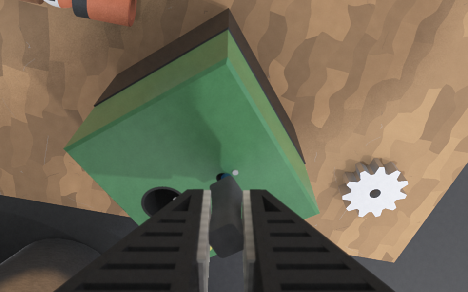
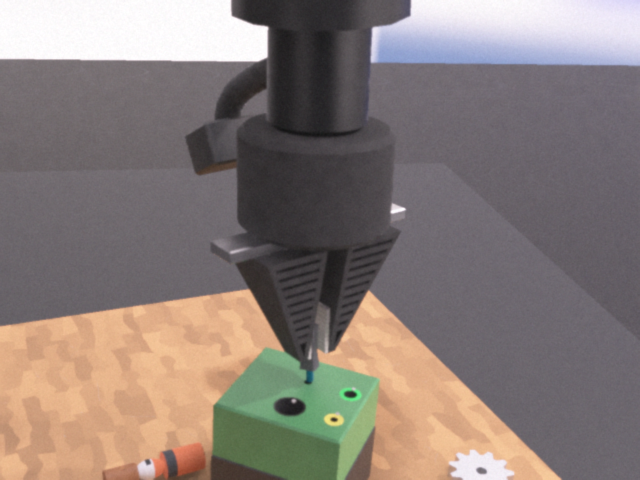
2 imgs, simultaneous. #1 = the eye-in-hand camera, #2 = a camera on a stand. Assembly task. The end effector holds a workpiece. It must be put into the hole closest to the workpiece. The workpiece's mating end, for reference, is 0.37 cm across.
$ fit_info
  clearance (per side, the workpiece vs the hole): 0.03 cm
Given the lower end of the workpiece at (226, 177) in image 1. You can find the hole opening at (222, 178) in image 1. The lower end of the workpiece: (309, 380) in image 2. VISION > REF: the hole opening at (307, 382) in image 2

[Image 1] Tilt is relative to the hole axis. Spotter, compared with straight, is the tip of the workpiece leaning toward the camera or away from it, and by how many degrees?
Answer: Away from the camera, 7°

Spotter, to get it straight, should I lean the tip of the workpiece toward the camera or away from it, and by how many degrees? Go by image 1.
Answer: Toward the camera, 7°
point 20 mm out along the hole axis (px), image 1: (221, 221)
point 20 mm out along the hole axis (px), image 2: (310, 349)

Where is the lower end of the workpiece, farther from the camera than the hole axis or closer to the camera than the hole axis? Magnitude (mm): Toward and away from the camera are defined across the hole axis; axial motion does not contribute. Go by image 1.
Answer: closer, 0.3 mm

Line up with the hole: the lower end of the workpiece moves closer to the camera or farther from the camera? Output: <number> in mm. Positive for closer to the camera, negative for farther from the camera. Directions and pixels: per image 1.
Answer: -0.3
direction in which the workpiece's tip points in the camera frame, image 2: [0.01, 0.95, 0.32]
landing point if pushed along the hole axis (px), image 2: (309, 381)
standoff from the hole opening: 0.3 mm
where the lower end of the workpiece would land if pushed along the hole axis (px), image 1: (226, 177)
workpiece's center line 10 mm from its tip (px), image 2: (309, 363)

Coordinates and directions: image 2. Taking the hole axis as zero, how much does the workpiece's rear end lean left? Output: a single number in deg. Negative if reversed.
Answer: 5

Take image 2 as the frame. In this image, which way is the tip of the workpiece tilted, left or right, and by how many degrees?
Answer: Right, 5 degrees
